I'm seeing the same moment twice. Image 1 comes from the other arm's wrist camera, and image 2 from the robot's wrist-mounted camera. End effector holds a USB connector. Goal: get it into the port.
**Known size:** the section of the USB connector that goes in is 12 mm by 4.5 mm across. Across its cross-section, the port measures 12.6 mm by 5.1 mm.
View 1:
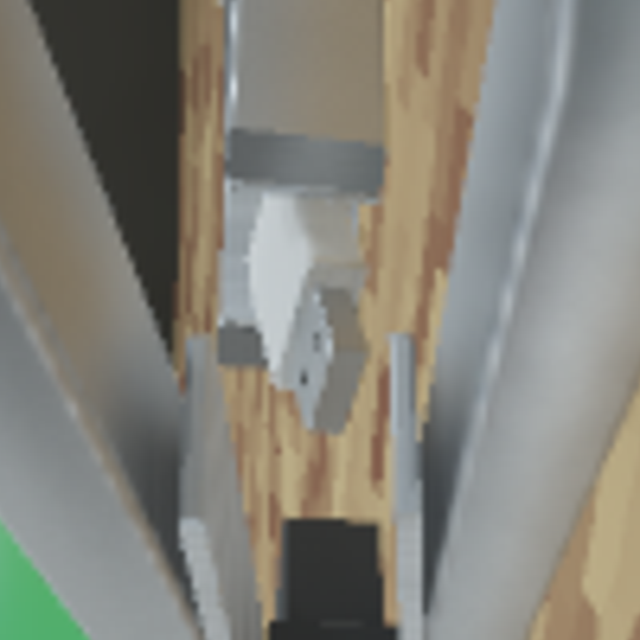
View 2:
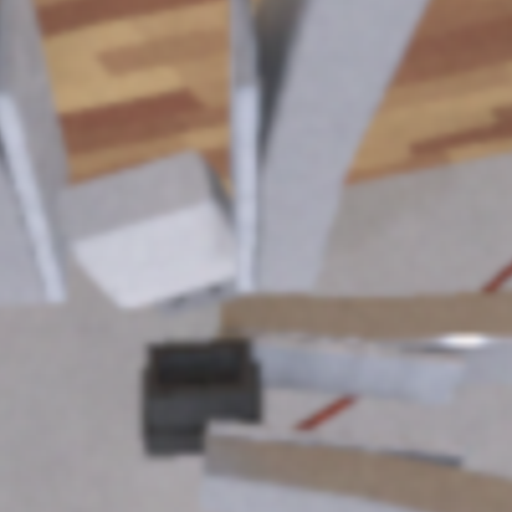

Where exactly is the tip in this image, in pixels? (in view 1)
x=337, y=392

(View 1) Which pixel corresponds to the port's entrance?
x=325, y=570

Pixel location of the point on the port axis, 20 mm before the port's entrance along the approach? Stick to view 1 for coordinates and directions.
x=323, y=424

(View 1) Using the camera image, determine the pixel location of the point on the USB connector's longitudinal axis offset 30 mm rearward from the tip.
x=296, y=245

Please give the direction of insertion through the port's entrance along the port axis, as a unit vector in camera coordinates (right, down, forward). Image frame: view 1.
[0.10, 0.82, -0.57]

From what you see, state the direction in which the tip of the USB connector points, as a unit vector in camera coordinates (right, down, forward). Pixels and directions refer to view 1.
[0.27, 0.70, -0.67]

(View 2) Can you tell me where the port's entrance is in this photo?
x=199, y=367

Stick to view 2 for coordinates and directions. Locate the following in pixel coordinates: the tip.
x=202, y=291

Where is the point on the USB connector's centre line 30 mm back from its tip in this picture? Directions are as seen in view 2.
x=149, y=219

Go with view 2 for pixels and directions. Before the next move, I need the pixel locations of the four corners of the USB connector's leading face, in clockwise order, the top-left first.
x=158, y=289, x=239, y=264, x=247, y=294, x=165, y=319

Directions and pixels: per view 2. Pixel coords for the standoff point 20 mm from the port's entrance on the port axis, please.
x=195, y=314

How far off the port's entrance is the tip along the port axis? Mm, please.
23.9 mm

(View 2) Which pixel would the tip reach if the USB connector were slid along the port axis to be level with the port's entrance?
x=207, y=358

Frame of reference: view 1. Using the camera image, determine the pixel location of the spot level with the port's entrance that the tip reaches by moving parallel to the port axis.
x=341, y=564

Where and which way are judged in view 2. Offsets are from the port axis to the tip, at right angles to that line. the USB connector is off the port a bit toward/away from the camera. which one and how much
away, 1.5 mm

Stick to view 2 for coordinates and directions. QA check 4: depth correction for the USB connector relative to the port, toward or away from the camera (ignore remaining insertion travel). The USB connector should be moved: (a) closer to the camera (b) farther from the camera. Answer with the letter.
a

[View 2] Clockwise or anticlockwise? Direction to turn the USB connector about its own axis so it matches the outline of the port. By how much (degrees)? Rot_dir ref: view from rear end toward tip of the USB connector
clockwise, 11°

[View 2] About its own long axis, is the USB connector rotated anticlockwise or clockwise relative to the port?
anticlockwise

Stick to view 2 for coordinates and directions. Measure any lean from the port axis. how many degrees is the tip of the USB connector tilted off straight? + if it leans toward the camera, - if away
-8°

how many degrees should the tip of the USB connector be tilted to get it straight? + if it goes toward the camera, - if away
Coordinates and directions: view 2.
+8°

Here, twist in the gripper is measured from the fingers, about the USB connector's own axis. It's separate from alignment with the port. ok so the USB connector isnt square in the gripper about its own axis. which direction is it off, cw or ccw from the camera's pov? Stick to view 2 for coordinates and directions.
ccw

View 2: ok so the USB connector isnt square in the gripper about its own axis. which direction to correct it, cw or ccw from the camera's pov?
cw

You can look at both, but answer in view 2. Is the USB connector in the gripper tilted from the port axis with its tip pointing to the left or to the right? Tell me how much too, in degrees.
right, 11°

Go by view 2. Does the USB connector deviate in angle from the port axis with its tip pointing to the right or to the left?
right

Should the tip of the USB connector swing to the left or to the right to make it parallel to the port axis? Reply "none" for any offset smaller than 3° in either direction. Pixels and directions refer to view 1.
left

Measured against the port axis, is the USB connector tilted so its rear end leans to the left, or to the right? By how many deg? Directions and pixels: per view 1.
left, 9°
